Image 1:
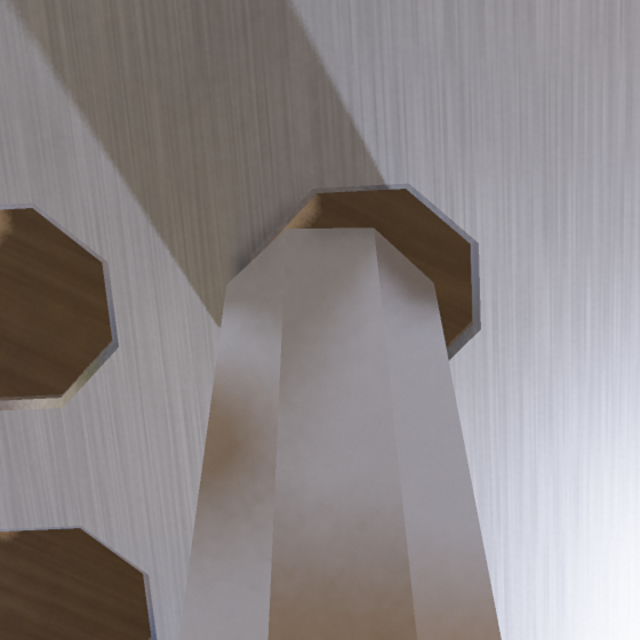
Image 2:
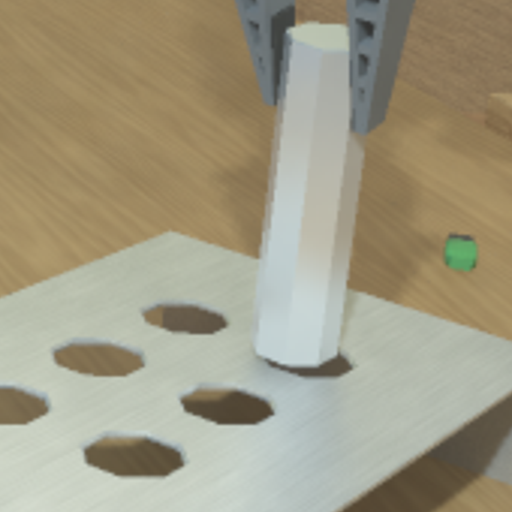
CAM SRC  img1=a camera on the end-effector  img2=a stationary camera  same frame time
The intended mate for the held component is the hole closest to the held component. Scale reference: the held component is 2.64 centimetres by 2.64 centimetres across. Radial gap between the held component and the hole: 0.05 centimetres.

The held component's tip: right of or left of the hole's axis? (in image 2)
Left

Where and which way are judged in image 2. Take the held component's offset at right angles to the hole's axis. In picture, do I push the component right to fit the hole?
Yes

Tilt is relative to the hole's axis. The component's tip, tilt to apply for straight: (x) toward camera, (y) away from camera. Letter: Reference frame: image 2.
x

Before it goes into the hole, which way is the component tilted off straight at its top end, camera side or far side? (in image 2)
Camera side
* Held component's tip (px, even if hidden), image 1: (330, 319)
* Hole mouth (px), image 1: (367, 292)
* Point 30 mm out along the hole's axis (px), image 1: (368, 401)
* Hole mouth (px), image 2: (309, 358)
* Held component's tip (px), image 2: (293, 348)
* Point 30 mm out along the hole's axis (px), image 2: (320, 271)
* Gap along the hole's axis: 2.7 mm
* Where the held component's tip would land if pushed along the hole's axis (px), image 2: (292, 356)
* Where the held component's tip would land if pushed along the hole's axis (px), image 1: (330, 311)
